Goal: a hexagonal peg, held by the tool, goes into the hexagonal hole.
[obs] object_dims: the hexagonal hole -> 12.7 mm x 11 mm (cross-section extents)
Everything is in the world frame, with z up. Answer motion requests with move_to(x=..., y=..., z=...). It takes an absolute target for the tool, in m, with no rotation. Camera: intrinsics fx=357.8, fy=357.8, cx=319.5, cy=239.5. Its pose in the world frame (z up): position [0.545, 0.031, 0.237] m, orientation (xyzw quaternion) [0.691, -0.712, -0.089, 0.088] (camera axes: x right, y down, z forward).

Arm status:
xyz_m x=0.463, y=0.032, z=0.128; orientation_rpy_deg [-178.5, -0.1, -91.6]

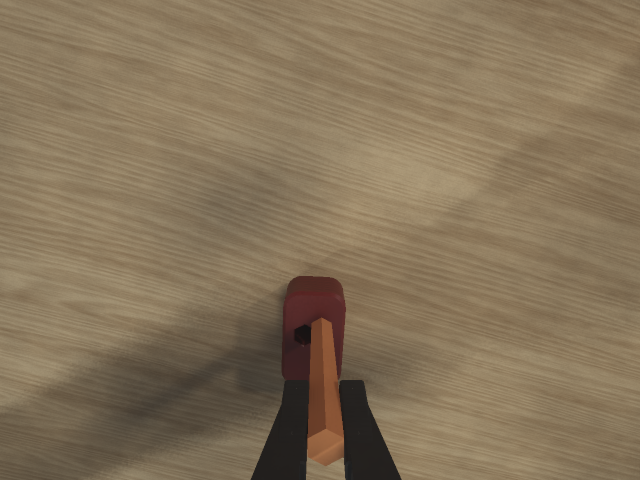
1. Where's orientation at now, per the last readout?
[-178.5, -0.1, -91.6]

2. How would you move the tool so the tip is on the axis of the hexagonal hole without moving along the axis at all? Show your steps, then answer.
Now at x=0.463, y=0.032, z=0.128
Move by x=-0.008, y=0.009, z=0.000
x: 0.463 - 0.008 = 0.455
y: 0.032 + 0.009 = 0.041
z: 0.128 + 0.000 = 0.128
Answer: move_to(x=0.455, y=0.041, z=0.128)
